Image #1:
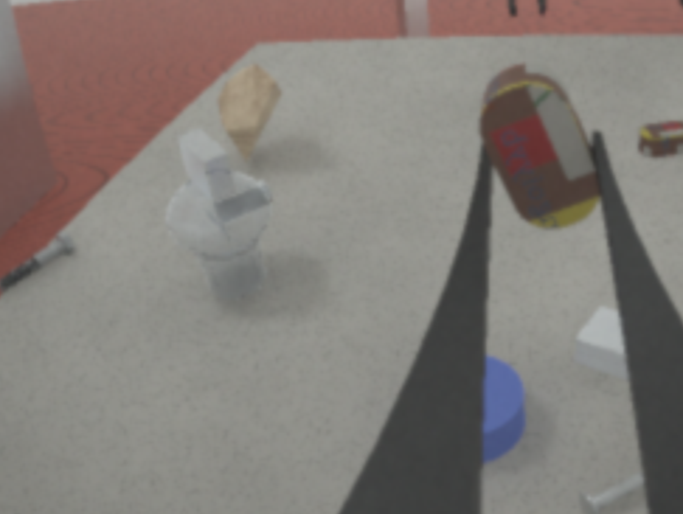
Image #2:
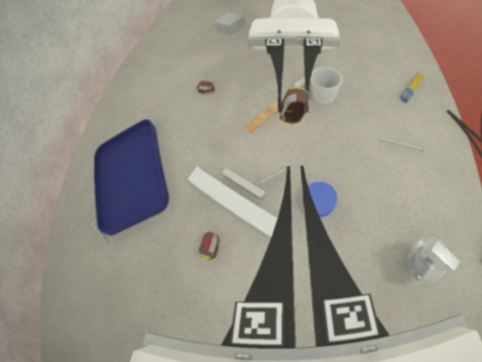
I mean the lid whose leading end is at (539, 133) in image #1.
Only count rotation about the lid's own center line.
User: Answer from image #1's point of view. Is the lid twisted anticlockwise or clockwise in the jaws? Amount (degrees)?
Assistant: Anticlockwise, 19.0°

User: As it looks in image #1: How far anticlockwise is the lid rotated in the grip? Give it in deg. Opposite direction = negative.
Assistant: 19.0

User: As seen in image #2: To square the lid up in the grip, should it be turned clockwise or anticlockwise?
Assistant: Anticlockwise

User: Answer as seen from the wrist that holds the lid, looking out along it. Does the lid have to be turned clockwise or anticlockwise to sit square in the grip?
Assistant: Clockwise

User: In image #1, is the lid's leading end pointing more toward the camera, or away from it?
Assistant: Away
